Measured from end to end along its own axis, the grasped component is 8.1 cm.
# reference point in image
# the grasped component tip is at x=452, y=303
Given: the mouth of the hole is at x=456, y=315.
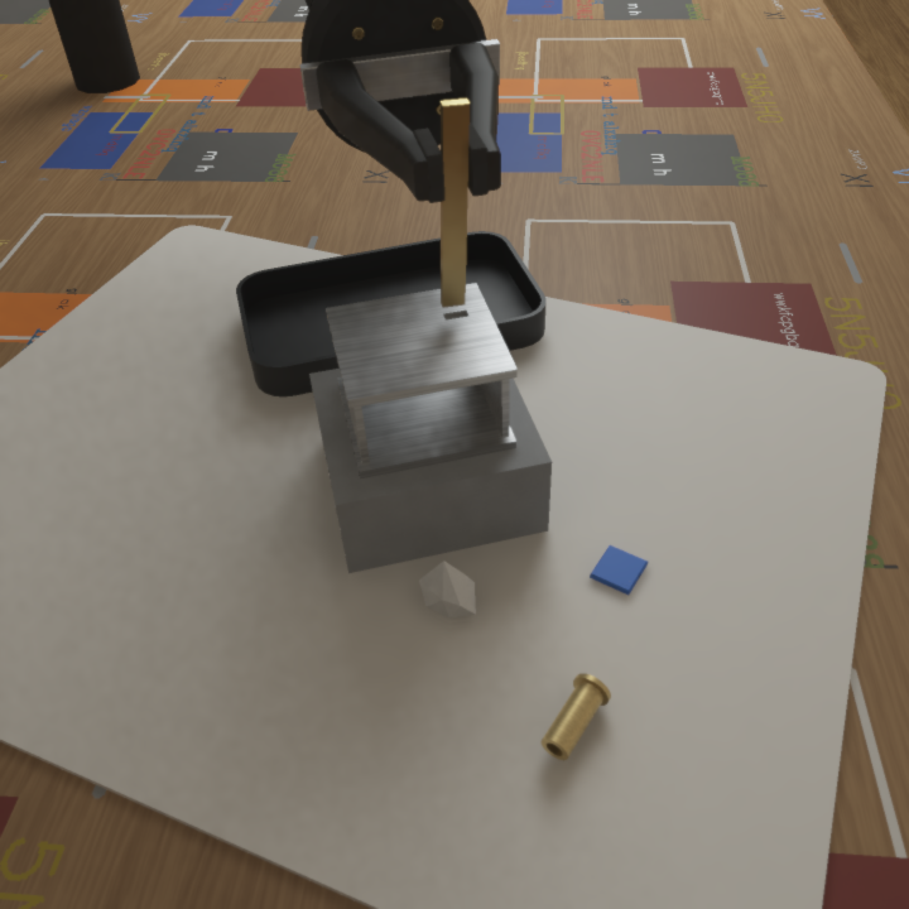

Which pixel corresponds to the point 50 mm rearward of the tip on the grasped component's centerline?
x=454, y=188
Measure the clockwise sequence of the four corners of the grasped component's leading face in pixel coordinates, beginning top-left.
x=440, y=302, x=462, y=299, x=465, y=304, x=442, y=307
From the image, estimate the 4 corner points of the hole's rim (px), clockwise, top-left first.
x=442, y=313, x=466, y=309, x=469, y=316, x=445, y=320
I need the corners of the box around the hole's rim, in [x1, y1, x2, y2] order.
[442, 309, 469, 320]
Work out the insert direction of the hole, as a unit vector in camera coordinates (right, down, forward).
[0.03, 0.72, 0.69]
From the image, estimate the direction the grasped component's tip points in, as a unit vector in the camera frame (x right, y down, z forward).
[-0.02, 0.73, 0.69]
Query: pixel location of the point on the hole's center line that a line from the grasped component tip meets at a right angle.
x=455, y=301
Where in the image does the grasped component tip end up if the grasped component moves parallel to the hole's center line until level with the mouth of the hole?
x=453, y=316
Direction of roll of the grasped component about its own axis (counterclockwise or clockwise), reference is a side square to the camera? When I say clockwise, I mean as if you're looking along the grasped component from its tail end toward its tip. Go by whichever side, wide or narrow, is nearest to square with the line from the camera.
Counterclockwise
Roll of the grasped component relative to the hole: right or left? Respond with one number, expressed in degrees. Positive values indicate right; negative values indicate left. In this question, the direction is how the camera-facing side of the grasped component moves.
0
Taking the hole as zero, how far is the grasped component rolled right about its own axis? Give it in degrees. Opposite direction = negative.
0
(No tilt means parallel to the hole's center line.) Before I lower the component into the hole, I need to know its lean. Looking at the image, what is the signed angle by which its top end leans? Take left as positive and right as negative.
-3°
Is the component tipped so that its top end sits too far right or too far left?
right
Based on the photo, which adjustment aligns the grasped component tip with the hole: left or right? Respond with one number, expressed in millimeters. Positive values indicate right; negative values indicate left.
1
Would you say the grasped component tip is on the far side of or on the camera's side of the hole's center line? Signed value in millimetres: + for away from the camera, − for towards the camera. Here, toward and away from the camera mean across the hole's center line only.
-1
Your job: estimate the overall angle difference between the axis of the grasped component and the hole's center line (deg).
3°
